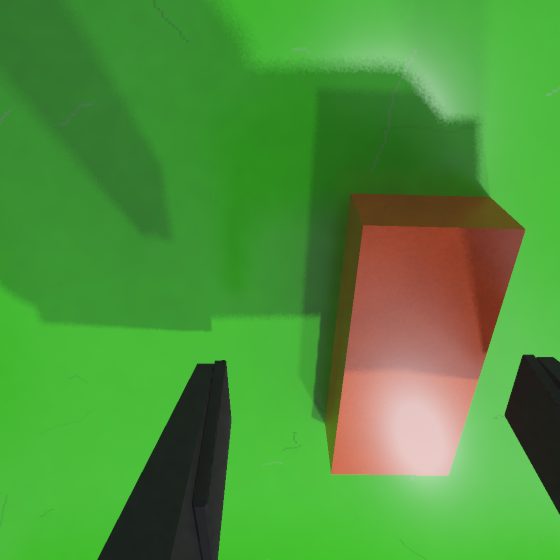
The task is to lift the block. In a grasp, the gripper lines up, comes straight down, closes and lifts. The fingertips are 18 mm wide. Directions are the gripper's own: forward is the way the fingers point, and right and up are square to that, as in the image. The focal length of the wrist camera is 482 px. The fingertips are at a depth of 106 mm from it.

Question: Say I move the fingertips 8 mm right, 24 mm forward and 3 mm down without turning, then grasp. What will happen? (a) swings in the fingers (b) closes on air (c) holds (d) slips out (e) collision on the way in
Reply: c

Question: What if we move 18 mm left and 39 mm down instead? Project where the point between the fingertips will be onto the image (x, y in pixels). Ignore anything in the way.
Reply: (289, 502)

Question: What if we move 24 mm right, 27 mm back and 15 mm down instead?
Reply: (521, 548)

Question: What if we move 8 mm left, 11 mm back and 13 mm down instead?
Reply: (335, 469)

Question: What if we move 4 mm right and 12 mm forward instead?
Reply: (379, 353)

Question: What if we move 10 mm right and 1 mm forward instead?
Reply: (414, 384)
